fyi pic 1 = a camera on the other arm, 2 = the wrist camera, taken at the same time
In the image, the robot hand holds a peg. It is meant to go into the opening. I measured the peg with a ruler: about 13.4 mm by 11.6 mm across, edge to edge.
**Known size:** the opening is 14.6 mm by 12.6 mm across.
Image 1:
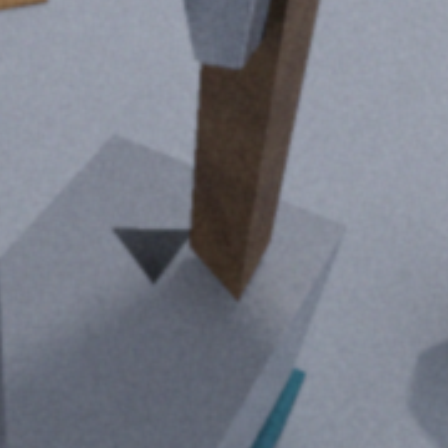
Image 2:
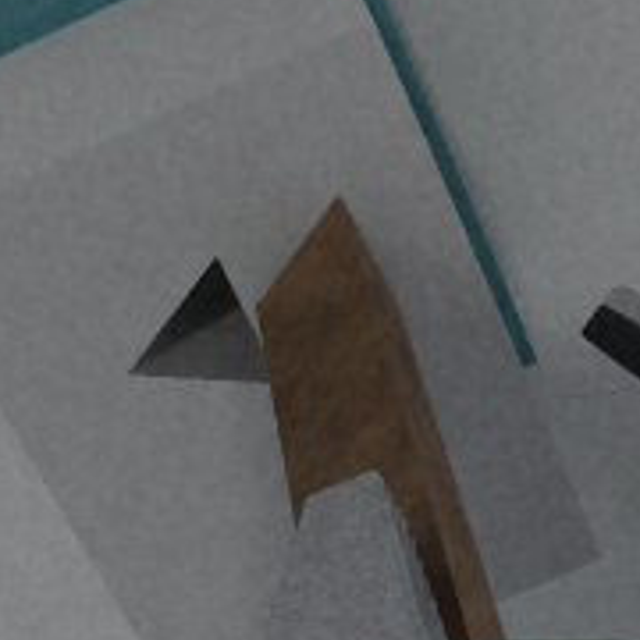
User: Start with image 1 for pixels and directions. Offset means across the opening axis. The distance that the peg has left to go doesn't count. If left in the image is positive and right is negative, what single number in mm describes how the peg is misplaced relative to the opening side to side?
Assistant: -13.2 mm
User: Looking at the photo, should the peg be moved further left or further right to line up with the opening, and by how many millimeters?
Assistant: Further left, 13.2 mm
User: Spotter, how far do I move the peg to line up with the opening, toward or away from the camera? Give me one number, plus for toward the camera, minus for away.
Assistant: -2.7 mm
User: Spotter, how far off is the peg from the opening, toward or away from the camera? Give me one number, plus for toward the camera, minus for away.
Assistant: +2.7 mm
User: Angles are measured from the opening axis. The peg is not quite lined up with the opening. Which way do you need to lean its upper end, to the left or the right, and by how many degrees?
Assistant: To the right, 3°
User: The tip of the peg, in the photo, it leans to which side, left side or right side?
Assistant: right
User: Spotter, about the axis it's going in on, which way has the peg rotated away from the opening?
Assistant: Counterclockwise
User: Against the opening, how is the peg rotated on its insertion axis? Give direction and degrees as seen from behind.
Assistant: Anticlockwise 3°
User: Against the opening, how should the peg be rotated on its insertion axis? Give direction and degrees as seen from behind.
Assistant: Clockwise 3°
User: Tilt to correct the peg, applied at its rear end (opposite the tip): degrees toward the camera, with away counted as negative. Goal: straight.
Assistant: -5°
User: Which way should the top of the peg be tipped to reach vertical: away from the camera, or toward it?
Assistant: away
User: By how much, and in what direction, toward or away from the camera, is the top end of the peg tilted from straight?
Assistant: 5° toward the camera
